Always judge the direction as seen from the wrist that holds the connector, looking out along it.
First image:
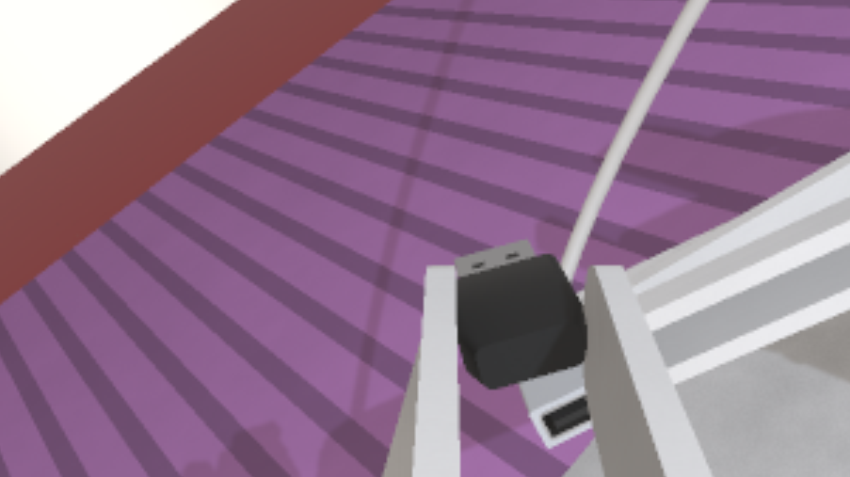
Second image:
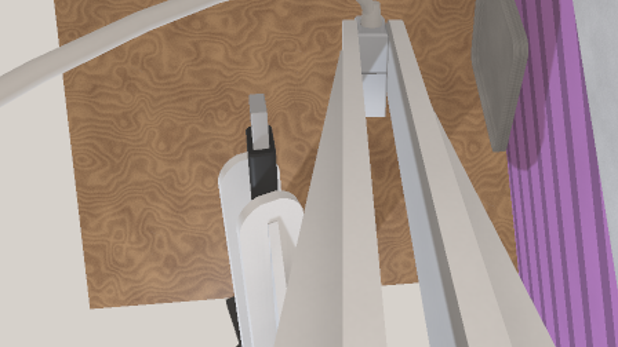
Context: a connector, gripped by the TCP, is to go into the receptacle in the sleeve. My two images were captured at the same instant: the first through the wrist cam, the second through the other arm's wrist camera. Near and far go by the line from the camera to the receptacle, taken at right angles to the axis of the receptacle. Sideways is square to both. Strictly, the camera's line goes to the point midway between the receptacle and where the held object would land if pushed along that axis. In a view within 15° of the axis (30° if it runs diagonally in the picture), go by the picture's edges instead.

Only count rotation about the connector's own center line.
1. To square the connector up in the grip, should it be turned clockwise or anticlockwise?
clockwise

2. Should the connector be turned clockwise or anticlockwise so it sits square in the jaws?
clockwise
